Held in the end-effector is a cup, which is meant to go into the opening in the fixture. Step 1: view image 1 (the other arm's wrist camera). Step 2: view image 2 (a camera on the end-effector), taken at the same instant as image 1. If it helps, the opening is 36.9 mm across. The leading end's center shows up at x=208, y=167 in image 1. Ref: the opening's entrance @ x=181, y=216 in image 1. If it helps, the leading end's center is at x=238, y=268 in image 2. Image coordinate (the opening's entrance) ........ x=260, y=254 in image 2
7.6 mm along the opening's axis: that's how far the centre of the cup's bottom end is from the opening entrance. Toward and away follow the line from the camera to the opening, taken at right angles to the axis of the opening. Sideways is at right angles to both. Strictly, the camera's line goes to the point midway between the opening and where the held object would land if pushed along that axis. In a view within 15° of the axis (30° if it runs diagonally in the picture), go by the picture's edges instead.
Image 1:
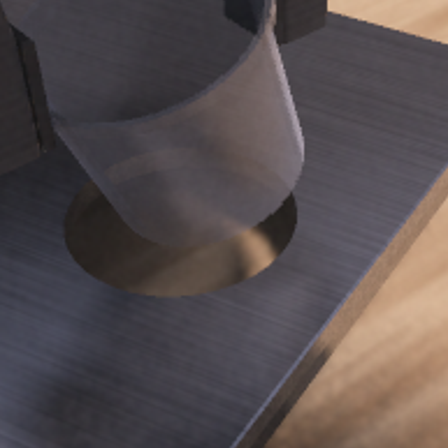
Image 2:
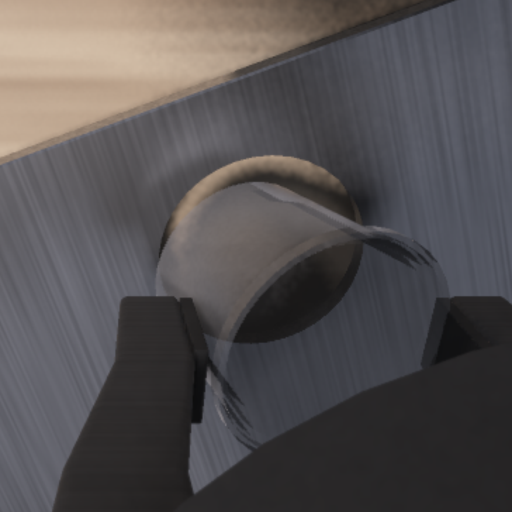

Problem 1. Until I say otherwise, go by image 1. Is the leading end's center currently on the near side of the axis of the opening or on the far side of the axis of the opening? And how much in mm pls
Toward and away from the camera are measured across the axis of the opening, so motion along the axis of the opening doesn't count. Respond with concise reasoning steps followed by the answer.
Image 1: leading end at x=208, y=167, opening at x=181, y=216
Image 2: leading end at x=238, y=268, opening at x=260, y=254
Let g be the gap along the axis, d the offset away from image 1's camera, and s the offset to the right in image 1
s ≈ 5.1 mm
In image 1 it looks 7.2 mm out along the axis: 0.77 g + 0.64 d - 0.01 s = 7.2
In image 2 it looks -4.3 mm across the axis (right is positive): -0.89 d - 0.45 s = -4.3
Solving: g = 7.5 mm, d = 2.3 mm
Answer: far side, 2.3 mm
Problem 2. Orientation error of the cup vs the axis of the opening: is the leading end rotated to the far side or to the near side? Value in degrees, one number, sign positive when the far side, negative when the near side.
9
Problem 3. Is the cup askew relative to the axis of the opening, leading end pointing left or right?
right
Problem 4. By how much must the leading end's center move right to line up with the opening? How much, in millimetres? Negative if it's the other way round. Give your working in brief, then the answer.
Leading end at x=208, y=167, opening at x=181, y=216
Gap along the axis ≈ 7.6 mm
Pushed straight in, it lands at x=212, y=204
Its miss has a component of 31.8 px right
Scale that way ≈ 6.3 px/mm
Offset = 31.8 / 6.3 = 5.0 mm
Answer: -5.0
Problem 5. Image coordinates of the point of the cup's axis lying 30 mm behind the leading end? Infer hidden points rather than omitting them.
x=138, y=26
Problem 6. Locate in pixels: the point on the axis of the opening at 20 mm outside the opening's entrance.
x=168, y=113
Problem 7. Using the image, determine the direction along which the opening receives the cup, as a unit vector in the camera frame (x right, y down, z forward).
[-0.02, 0.73, 0.69]
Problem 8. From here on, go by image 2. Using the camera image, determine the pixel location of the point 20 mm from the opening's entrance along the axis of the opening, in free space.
x=286, y=304
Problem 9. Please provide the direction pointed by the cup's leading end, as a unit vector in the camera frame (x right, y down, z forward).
[-0.29, -0.48, 0.83]
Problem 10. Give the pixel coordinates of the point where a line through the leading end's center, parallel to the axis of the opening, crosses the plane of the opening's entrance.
x=230, y=250
